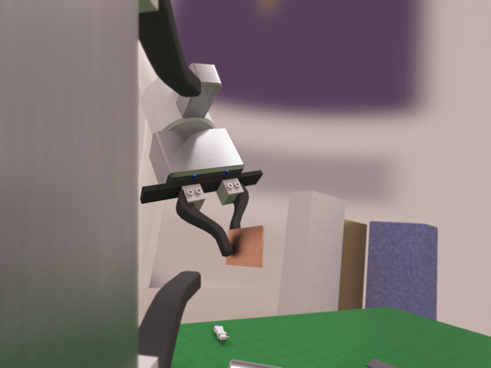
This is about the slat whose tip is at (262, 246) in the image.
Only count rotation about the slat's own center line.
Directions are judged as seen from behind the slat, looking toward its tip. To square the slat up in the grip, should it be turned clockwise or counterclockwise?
clockwise
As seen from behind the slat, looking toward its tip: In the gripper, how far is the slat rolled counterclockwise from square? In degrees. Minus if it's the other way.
20
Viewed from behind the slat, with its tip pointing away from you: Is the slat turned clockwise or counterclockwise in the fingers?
counterclockwise
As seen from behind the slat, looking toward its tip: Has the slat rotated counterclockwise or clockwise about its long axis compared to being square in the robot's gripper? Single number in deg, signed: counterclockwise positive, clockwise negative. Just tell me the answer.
20
